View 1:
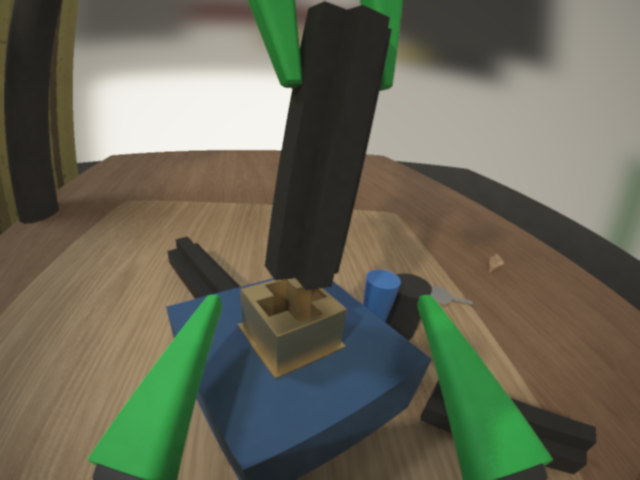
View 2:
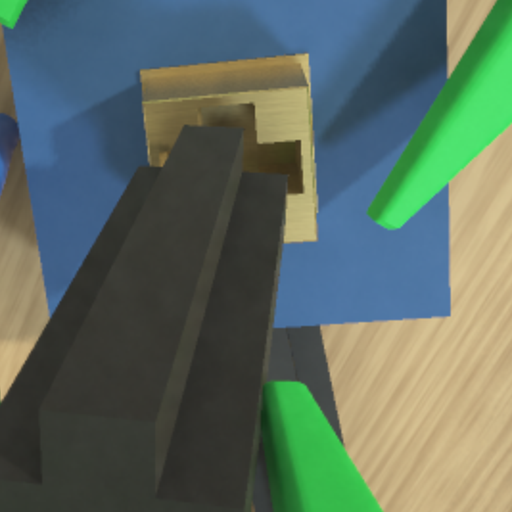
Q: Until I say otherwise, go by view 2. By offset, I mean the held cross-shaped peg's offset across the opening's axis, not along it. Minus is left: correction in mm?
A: 4.2 mm
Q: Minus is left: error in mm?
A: -4.2 mm
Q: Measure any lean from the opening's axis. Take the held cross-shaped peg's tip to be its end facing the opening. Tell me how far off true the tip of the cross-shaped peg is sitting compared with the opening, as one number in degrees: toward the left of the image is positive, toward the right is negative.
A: -6°
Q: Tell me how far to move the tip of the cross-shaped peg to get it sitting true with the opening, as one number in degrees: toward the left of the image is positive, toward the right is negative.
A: 6°
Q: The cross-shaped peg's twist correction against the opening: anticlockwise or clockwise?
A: The twist correction is anticlockwise.
